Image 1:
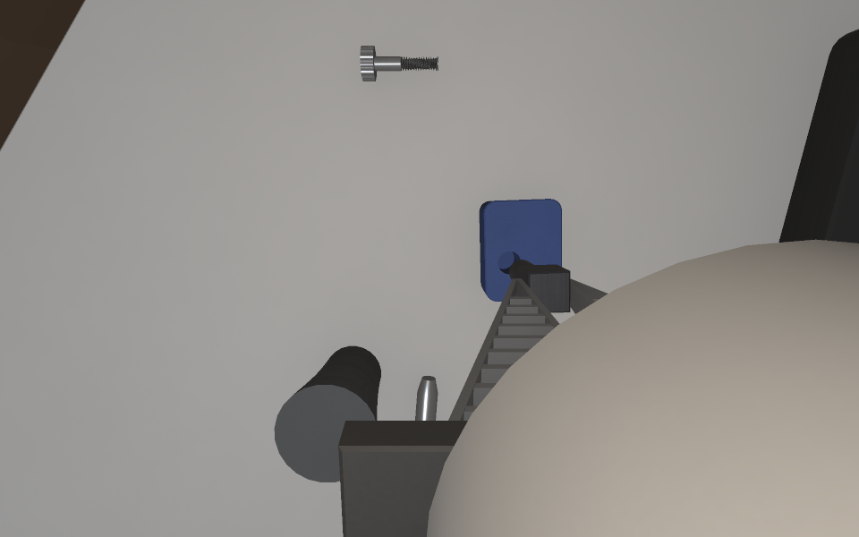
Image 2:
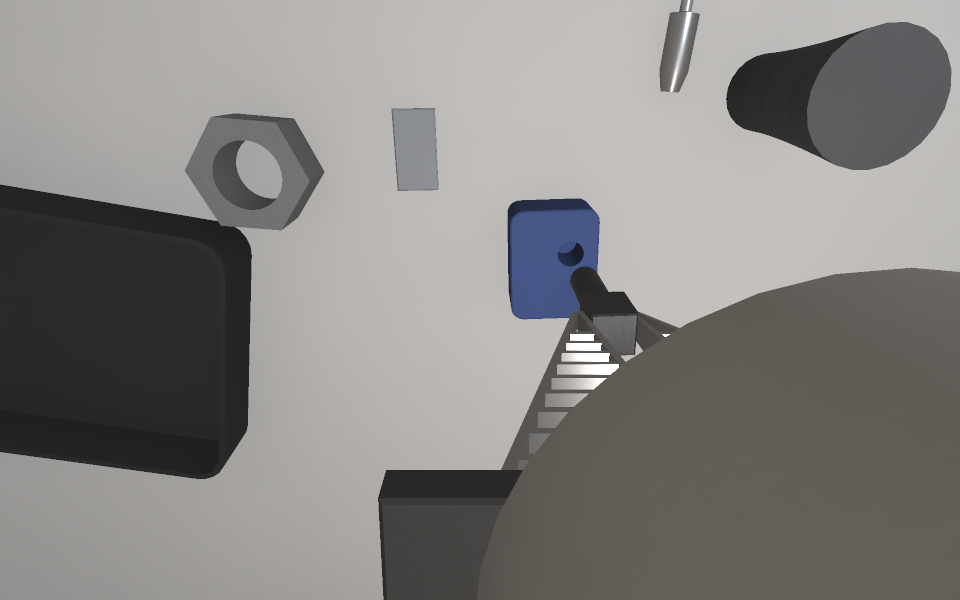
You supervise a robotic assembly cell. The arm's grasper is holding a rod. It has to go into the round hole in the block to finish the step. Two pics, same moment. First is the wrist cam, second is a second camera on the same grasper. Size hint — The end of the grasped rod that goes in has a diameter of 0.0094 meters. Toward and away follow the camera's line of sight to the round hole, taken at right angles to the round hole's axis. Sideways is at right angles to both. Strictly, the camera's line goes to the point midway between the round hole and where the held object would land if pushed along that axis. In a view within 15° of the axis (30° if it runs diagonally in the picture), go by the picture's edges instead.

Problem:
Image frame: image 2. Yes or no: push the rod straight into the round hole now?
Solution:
Yes. It's lined up and straight, so push it straight in.
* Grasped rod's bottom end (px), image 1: (521, 272)
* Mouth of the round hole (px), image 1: (509, 262)
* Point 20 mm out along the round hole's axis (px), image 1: (517, 269)
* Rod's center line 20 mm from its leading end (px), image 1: (533, 280)
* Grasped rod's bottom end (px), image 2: (584, 279)
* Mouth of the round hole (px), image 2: (570, 254)
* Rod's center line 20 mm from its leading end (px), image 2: (596, 303)
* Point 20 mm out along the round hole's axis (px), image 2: (580, 271)
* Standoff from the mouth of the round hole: 27.9 mm
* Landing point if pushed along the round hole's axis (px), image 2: (570, 254)
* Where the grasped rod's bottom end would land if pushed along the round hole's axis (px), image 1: (509, 262)
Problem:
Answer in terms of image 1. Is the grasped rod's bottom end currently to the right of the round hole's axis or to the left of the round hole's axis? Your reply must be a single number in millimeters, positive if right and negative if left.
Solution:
0.0
